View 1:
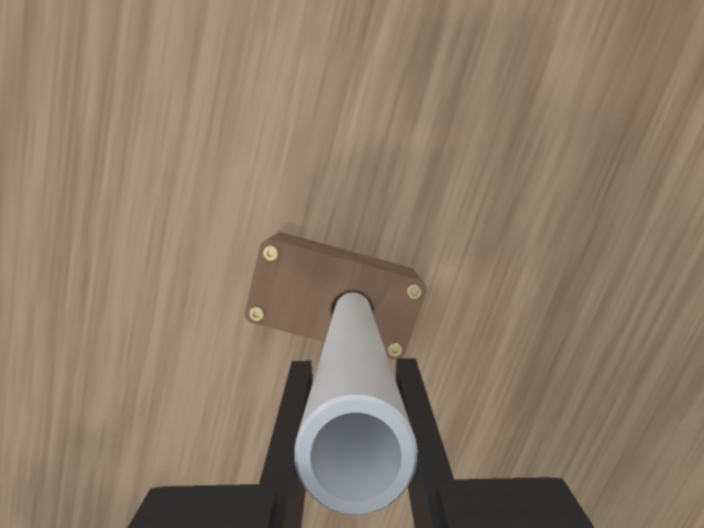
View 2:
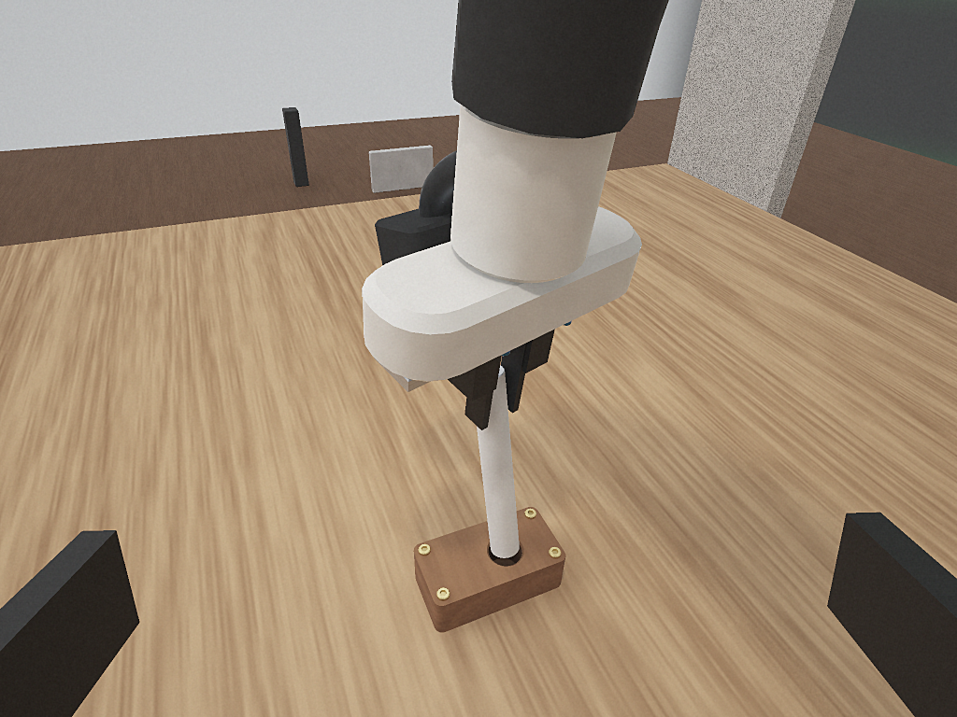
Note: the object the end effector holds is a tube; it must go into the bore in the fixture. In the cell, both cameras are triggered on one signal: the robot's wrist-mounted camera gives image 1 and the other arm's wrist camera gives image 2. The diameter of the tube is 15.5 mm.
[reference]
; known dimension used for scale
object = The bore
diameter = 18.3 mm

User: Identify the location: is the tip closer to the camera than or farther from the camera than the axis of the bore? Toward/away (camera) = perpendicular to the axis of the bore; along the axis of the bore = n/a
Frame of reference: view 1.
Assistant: closer
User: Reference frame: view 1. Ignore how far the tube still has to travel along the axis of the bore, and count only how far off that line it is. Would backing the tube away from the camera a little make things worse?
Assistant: No
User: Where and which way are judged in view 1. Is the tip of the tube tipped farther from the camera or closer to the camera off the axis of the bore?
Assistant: farther
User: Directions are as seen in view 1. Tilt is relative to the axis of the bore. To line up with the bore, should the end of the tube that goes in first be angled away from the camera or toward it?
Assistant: toward
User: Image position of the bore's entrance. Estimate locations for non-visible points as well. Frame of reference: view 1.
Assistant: (351, 311)
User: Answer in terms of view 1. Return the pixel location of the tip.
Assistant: (352, 310)
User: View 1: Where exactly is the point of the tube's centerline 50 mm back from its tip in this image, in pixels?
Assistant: (353, 338)
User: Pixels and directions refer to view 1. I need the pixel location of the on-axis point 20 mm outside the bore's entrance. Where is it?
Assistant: (352, 328)
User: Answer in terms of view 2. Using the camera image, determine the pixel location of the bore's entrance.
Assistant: (505, 550)
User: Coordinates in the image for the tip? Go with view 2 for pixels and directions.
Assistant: (504, 547)
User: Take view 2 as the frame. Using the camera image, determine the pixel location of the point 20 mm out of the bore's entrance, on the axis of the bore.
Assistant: (507, 526)
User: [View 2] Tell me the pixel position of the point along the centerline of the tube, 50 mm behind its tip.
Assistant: (497, 473)
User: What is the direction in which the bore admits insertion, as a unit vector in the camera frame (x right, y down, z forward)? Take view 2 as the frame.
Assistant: [-0.03, 0.81, 0.59]
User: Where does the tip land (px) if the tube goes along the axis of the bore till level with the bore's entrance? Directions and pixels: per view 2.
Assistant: (504, 548)
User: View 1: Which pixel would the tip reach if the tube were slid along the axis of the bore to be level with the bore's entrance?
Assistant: (352, 309)
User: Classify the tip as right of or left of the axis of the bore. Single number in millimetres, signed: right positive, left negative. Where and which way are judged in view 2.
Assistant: -0.4
